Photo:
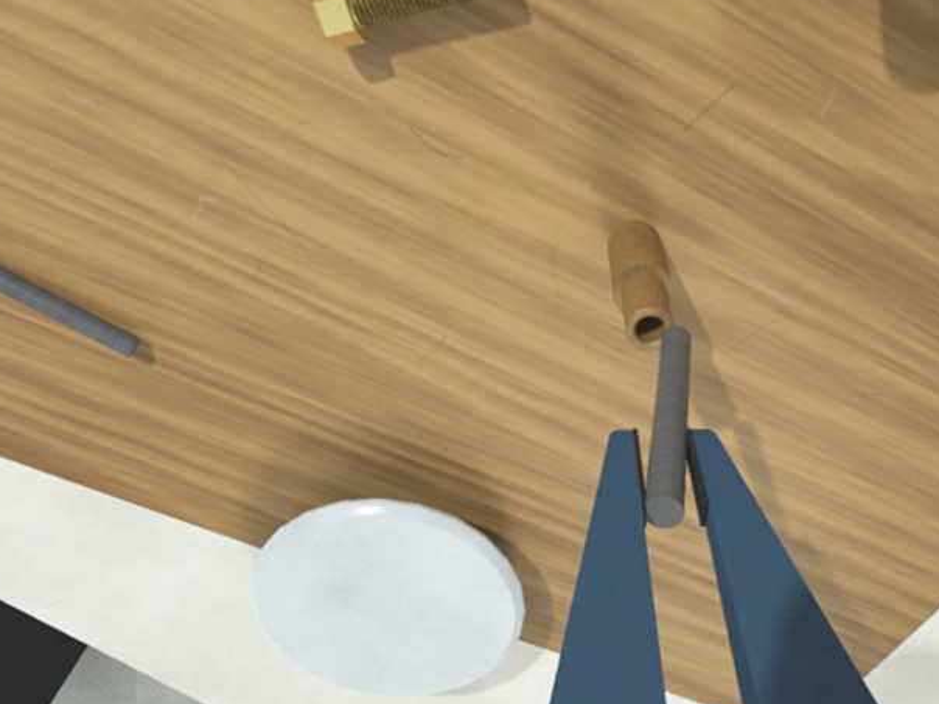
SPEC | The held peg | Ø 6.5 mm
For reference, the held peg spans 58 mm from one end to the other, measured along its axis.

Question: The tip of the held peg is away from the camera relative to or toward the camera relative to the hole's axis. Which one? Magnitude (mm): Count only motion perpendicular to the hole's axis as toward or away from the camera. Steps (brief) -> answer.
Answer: Tip at [676, 339], hole at [650, 330]
Gap along the axis ≈ 3.8 mm
Pushed straight in, it lands at [674, 330]
Its miss has a component of 5.3 px away from the camera
Scale that way ≈ 3.92 px/mm
Offset = 5.3 / 3.92 = 1.4 mm
So: 1.4 mm away
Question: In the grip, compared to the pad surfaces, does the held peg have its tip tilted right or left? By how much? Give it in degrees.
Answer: 9° right
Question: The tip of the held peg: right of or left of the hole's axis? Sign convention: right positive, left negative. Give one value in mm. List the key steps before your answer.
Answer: Tip at [676, 339], hole at [650, 330]
Gap along the axis ≈ 3.8 mm
Pushed straight in, it lands at [674, 330]
Its miss has a component of 23.6 px right
Scale that way ≈ 4.51 px/mm
Offset = 23.6 / 4.51 = 5.2 mm
So: 5.2
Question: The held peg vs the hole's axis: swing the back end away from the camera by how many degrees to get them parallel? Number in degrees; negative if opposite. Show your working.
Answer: Tip at [676, 339]
50 mm back along its center line: [665, 481]
If it were straight, that would be at [711, 485]
The difference has a component of 9.8 px toward the camera
At about 4.72 px/mm, that's 9.8 / 4.72 = 2.1 mm
Its back end leans asin(2.1 / 50) = 2° that way, so its tip points away from the camera
So: 2
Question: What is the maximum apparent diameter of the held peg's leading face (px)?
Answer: 30
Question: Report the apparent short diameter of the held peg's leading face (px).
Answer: 26
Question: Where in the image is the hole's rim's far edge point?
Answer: [653, 343]
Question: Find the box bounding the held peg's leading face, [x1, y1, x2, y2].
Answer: [661, 326, 691, 351]
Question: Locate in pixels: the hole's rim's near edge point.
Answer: [647, 317]
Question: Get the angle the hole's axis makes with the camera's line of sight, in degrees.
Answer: 29
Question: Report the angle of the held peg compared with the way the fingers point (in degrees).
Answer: 9
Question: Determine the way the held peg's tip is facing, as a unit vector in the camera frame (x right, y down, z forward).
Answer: [0.15, -0.50, 0.85]
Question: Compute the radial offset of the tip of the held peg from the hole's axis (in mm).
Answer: 5.4
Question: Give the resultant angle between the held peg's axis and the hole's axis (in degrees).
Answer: 9
